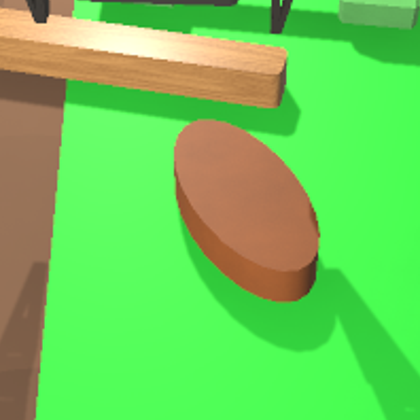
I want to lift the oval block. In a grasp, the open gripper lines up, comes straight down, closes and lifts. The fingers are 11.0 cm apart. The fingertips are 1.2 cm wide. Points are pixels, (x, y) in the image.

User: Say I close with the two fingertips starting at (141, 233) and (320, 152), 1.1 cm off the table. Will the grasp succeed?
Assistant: Yes.
